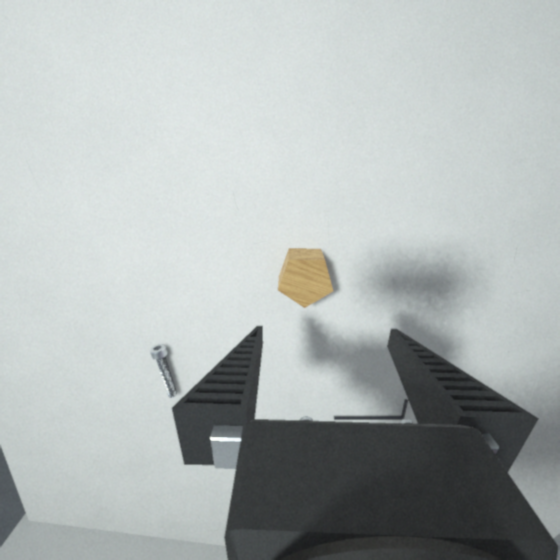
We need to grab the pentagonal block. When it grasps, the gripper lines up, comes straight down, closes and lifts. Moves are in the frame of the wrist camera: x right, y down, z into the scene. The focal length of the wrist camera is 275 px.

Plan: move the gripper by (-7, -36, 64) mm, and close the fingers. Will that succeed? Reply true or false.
true
